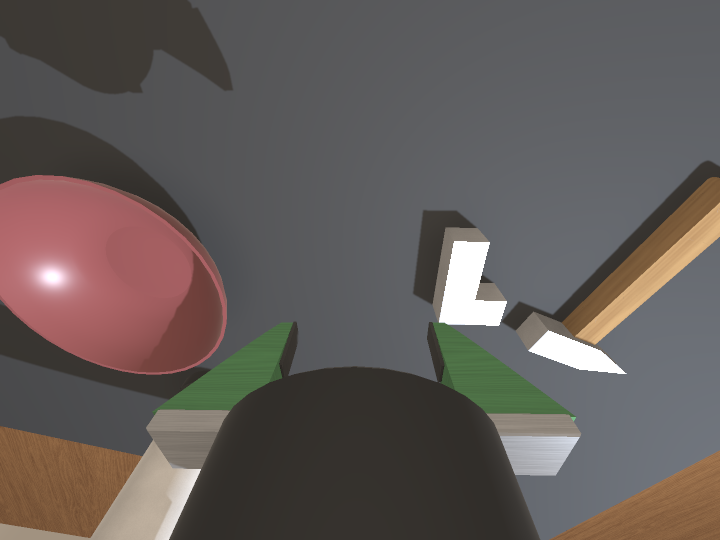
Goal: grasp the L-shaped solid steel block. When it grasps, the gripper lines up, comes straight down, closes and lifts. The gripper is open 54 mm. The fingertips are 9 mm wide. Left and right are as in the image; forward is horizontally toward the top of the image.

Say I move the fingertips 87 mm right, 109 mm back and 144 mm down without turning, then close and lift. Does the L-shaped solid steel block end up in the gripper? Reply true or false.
false

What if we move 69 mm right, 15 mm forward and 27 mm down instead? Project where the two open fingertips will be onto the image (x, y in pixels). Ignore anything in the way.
(453, 268) and (570, 268)

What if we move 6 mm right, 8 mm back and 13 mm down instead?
(318, 323) and (433, 323)

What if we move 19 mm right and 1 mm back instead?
(343, 332) and (473, 333)

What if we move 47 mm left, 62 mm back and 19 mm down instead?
(237, 386) and (328, 387)

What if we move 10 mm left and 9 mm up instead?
(267, 344) and (405, 345)

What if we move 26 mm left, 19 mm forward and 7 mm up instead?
(220, 302) and (366, 302)

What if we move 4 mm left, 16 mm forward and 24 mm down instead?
(296, 268) and (413, 268)

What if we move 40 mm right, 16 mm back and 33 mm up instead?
(398, 431) and (557, 434)
